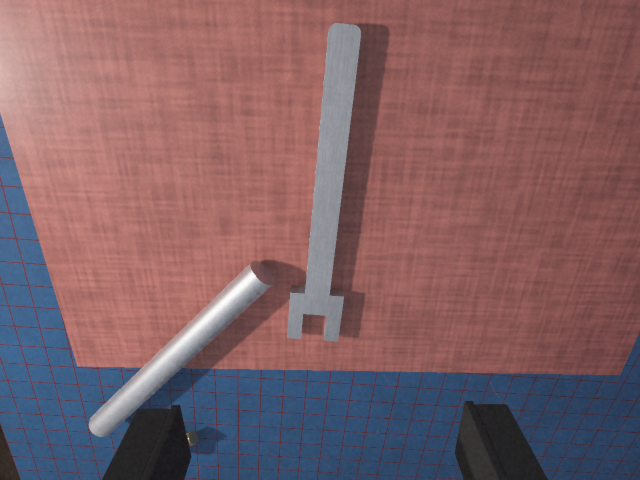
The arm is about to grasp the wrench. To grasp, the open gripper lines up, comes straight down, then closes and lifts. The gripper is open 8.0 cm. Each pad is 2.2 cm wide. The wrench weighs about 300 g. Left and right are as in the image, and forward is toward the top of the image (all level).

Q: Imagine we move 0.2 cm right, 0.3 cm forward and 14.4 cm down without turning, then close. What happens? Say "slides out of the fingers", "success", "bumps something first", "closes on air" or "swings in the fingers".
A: closes on air

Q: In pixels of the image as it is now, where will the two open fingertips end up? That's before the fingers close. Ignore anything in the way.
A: (258, 228) and (387, 227)

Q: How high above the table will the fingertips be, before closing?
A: 1.3 cm

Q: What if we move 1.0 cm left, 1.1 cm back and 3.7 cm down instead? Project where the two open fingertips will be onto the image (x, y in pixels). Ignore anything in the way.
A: (192, 369) and (398, 366)

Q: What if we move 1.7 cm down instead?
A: (201, 387) and (442, 384)

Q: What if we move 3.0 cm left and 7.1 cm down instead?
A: (168, 297) and (343, 295)
